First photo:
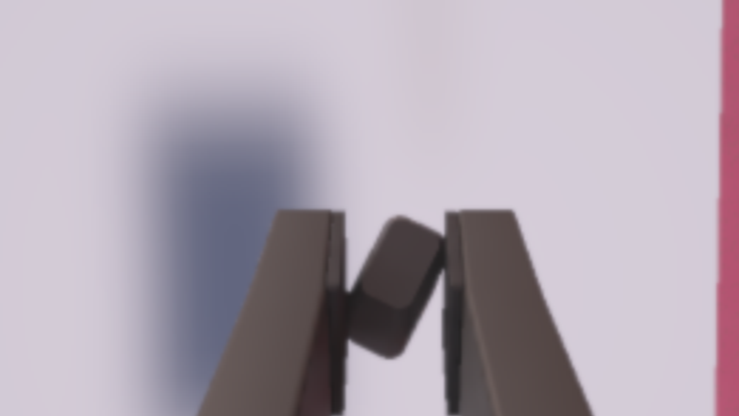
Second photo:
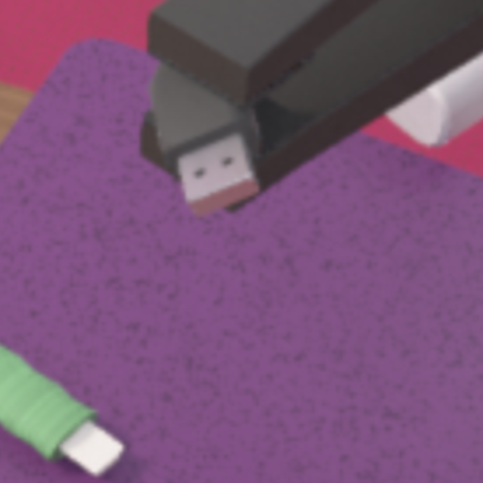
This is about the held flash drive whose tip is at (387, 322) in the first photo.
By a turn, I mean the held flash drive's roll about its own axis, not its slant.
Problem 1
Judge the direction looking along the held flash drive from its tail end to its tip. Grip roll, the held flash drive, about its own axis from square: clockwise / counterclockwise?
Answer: clockwise
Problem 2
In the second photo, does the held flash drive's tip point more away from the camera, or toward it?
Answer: toward
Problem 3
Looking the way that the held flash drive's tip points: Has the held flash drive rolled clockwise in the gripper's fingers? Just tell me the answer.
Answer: yes
